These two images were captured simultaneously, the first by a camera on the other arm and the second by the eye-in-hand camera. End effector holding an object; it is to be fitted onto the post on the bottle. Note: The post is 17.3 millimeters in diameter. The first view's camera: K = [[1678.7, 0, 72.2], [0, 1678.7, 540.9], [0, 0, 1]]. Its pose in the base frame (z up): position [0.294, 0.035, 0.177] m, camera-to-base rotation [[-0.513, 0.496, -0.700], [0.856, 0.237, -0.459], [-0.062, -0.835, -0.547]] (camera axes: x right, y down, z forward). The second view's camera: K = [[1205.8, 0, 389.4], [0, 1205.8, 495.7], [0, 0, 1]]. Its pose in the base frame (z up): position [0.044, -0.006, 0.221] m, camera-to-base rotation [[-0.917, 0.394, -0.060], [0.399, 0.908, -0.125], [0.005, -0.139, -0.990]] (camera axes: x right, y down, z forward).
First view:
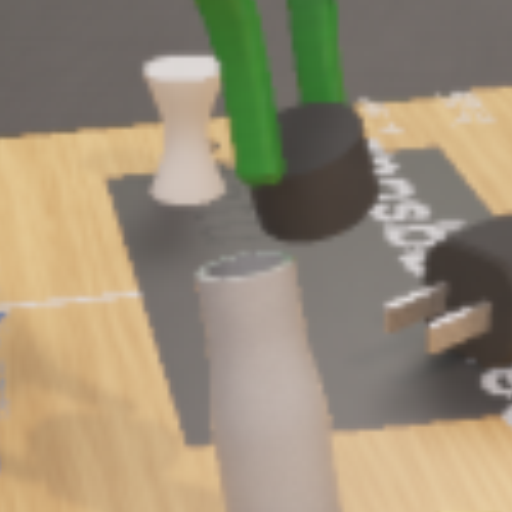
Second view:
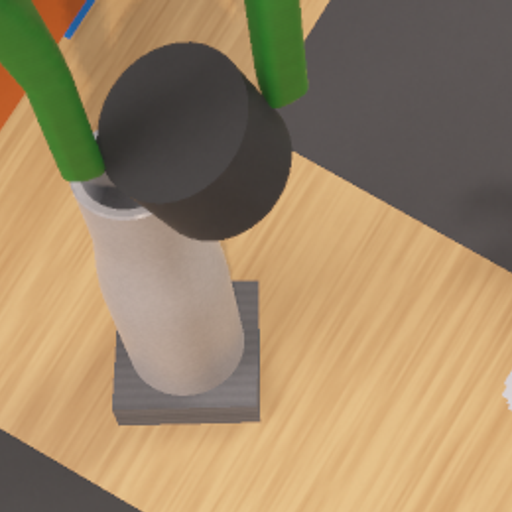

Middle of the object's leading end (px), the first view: [319, 205]
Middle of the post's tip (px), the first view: [244, 265]
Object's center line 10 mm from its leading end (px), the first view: [305, 158]
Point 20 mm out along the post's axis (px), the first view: [226, 151]
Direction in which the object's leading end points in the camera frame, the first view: [0.33, 0.68, 0.65]
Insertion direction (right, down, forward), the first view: [0.19, 0.90, 0.38]
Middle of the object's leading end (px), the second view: [220, 166]
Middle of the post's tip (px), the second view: [128, 168]
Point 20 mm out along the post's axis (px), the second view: [96, 73]
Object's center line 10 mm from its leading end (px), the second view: [186, 135]
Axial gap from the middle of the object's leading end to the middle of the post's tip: 7 mm
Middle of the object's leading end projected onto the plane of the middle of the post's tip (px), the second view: [227, 196]
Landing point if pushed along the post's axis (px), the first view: [324, 243]
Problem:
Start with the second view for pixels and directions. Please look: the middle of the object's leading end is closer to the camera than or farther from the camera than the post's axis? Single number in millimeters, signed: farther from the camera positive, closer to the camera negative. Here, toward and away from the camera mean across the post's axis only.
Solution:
-9
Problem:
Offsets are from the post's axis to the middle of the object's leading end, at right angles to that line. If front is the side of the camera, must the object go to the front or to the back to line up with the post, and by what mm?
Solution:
To the back, 9 mm.
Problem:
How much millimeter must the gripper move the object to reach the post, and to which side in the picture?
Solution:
13 mm to the left
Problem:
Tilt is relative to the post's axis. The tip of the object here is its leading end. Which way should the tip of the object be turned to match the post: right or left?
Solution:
Left
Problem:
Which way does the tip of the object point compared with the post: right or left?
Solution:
Right
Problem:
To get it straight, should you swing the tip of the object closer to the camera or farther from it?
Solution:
closer
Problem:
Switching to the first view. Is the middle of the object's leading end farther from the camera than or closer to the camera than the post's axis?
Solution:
Farther
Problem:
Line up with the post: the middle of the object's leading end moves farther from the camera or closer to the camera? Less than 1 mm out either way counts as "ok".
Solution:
Closer
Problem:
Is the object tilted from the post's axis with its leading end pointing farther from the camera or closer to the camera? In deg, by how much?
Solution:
Farther, 21°
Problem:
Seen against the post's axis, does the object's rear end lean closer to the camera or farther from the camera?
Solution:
Closer
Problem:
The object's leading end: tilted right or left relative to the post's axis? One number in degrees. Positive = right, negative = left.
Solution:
7
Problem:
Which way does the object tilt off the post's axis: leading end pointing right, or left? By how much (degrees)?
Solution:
Right, 7°
